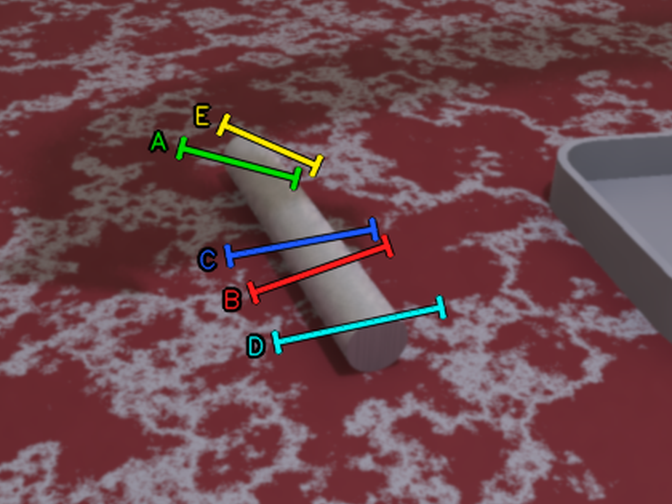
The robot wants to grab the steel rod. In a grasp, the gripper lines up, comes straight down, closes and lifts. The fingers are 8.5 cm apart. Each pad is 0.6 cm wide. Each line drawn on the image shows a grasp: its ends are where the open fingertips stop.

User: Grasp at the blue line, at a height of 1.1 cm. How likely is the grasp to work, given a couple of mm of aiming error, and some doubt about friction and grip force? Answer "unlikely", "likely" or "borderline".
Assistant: likely
